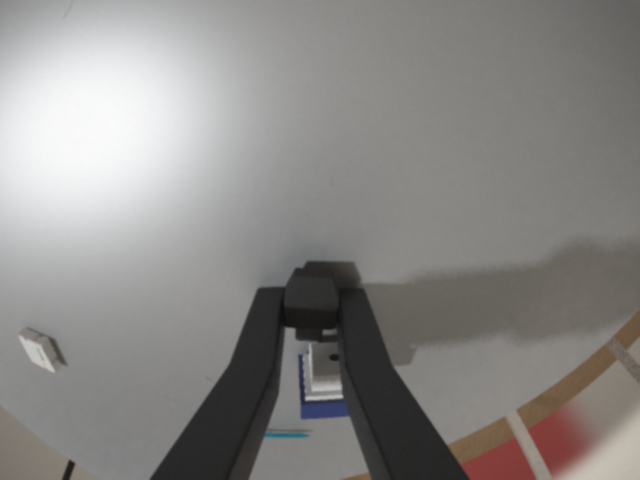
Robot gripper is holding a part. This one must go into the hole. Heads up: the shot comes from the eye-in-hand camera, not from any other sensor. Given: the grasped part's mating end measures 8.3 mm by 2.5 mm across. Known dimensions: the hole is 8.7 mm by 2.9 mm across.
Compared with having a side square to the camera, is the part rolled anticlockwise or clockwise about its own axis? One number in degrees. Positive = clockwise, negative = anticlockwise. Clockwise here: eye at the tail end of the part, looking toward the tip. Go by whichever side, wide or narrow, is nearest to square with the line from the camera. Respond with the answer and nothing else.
-3
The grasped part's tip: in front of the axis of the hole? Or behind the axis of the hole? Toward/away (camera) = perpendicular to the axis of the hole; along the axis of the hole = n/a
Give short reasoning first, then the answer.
Tip at [308, 338], hole at [342, 356]
Gap along the axis ≈ 4.6 mm
Pushed straight in, it lands at [308, 348]
Its miss has a component of 5.8 px away from the viewer
Scale that way ≈ 2.33 px/mm
Offset = 5.8 / 2.33 = 2.5 mm
Final answer: behind
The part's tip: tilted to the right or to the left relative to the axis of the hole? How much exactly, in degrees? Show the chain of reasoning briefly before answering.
Tip at [308, 338]
20 mm back along its center line: [312, 285]
If it were straight, that would be at [309, 285]
The difference has a component of 3.3 px to the right
At about 3.76 px/mm, that's 3.3 / 3.76 = 0.9 mm
Its tail end leans asin(0.9 / 20) = 3° that way, so its tip points to the left
Final answer: 3 deg left
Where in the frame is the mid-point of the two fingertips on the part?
[310, 305]
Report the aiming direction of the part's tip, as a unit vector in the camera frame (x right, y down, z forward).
[-0.06, 0.90, 0.43]
